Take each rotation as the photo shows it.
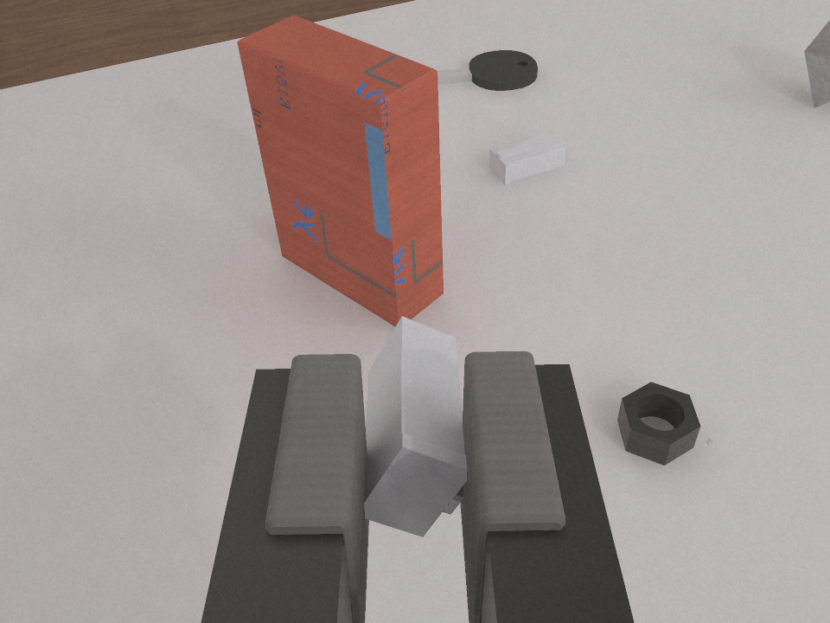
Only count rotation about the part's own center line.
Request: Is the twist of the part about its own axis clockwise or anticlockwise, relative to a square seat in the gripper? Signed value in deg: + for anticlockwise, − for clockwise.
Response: -27
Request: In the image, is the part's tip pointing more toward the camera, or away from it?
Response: away
